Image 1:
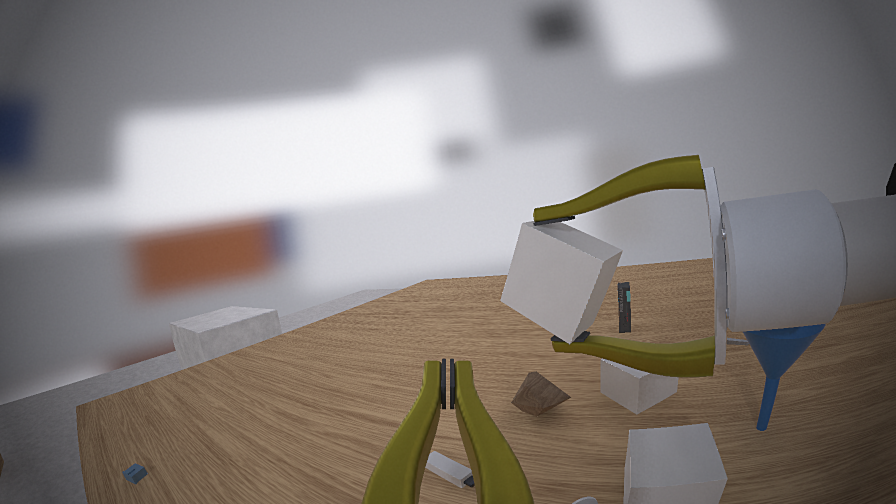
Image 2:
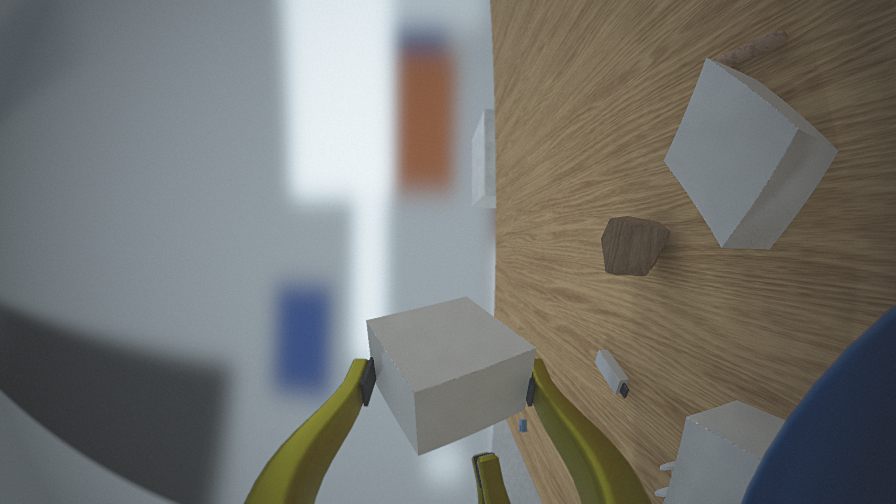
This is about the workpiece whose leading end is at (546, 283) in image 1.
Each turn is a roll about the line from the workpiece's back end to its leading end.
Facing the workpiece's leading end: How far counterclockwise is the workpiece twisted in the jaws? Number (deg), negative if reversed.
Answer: -29
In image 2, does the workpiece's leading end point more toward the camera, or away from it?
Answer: Away
